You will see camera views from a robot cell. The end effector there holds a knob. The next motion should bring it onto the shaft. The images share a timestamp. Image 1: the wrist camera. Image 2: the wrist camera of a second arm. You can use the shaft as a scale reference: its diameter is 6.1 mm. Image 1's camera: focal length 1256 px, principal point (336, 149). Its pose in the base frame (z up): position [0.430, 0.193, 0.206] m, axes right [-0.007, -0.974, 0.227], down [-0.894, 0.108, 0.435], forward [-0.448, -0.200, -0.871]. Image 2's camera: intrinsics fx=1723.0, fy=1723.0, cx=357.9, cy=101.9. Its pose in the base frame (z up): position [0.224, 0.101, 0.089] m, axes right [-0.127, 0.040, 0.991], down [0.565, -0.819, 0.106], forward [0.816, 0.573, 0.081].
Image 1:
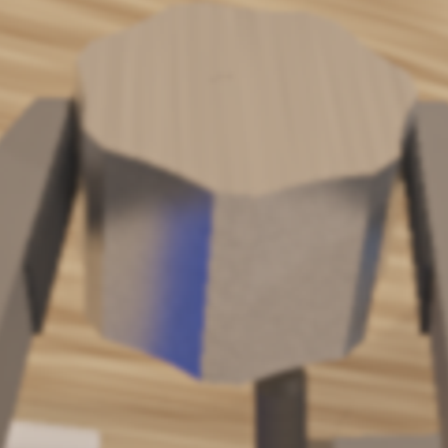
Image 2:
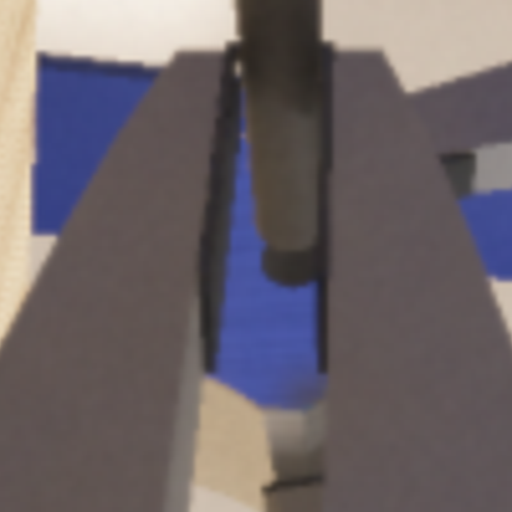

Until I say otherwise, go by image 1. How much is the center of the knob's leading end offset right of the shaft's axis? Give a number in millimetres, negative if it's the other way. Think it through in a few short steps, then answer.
Leading end at (231, 271), shaft at (280, 370)
Gap along the axis ≈ 14.2 mm
Pushed straight on, it lands at (234, 374)
Its miss has a component of 46.5 px left
Scale that way ≈ 9.25 px/mm
Offset = 46.5 / 9.25 = 5.0 mm
Answer: -5.0
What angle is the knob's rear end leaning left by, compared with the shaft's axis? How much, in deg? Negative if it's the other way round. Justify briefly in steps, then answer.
Leading end at (231, 271)
20 mm back along its center line: (245, 109)
If it were straight, that would be at (225, 104)
The difference has a component of 20.0 px right
At about 10.81 px/mm, that's 20.0 / 10.81 = 1.9 mm
Its rear end leans asin(1.9 / 20) = 5° that way, so its leading end points left
Answer: -5
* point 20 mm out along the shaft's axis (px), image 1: (280, 223)
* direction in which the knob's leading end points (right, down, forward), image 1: [-0.12, 0.81, 0.58]
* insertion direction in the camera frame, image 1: [-0.02, 0.83, 0.56]
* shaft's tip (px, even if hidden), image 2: (291, 226)
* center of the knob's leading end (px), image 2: (294, 259)
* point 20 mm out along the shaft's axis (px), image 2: (298, 336)
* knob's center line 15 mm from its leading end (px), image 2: (306, 345)
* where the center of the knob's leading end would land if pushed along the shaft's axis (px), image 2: (289, 175)
